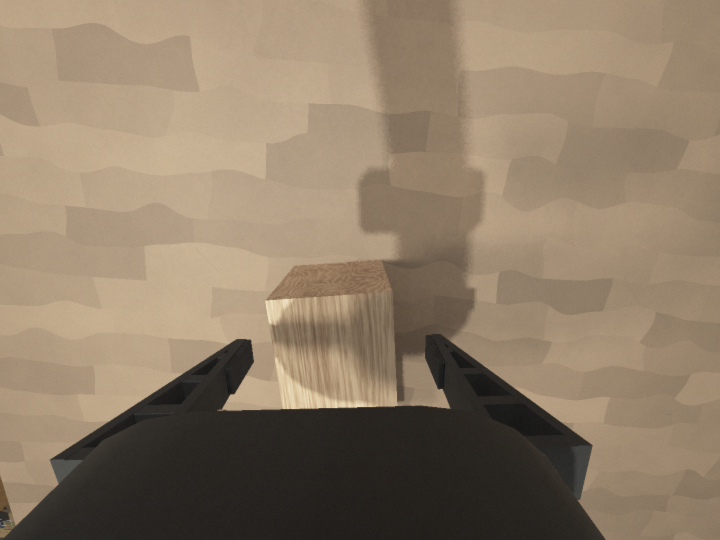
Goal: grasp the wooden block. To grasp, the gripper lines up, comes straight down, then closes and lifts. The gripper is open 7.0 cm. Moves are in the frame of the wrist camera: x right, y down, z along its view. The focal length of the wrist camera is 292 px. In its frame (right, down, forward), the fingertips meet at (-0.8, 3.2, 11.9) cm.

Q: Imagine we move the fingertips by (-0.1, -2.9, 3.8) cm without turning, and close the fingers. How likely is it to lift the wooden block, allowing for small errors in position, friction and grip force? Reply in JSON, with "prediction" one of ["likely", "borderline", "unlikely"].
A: {"prediction": "borderline"}

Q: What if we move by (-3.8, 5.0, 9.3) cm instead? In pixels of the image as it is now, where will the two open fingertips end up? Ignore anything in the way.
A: (247, 384) and (344, 381)

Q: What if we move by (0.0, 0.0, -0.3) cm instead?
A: (250, 352) and (426, 347)

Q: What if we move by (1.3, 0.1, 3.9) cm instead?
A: (303, 331) and (433, 328)

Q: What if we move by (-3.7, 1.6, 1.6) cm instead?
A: (184, 374) and (336, 370)

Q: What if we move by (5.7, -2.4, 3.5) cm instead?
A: (386, 286) and (519, 283)

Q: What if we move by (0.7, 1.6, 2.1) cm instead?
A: (282, 371) and (429, 367)

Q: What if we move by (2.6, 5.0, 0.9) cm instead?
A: (319, 459) and (478, 455)

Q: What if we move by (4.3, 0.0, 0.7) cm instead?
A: (358, 346) and (520, 341)
